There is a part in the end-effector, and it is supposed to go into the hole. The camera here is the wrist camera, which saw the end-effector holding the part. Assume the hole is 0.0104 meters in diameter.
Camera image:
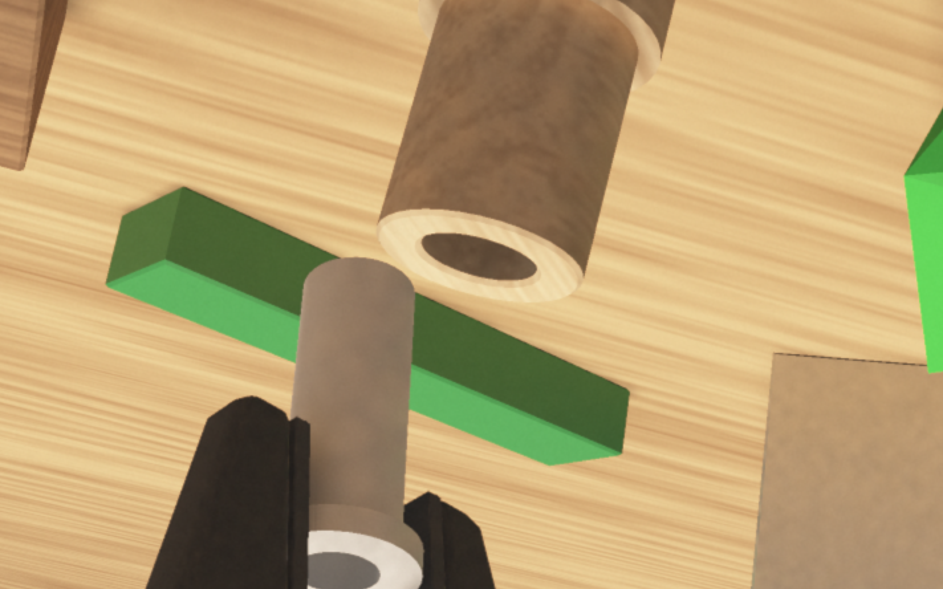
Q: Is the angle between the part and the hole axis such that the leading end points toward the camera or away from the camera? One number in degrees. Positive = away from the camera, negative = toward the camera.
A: +20

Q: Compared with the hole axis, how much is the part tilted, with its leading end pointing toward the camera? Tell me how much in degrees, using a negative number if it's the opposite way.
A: -20

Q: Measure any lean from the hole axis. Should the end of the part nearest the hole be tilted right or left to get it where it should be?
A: right

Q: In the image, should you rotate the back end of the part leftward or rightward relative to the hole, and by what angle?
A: Leftward, 10°

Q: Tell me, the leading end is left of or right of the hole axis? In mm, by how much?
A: left, 8.6 mm

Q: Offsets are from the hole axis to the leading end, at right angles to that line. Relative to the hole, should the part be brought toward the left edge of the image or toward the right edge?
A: It should be brought toward the right edge.

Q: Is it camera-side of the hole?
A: Yes.

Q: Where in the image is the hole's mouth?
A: (477,261)

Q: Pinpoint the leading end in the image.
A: (359,292)

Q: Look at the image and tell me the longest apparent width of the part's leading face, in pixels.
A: 111 px

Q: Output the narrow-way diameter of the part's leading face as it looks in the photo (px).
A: 68 px

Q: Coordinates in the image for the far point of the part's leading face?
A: (355,325)

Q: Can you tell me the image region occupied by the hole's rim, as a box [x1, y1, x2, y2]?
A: [419, 235, 535, 285]

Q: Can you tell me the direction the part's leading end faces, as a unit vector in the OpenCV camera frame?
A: [0.07, -0.81, 0.58]

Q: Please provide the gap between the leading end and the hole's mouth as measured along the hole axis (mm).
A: 10.3 mm

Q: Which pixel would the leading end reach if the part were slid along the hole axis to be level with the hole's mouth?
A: (393,173)

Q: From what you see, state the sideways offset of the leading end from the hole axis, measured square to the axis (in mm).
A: 16.4 mm
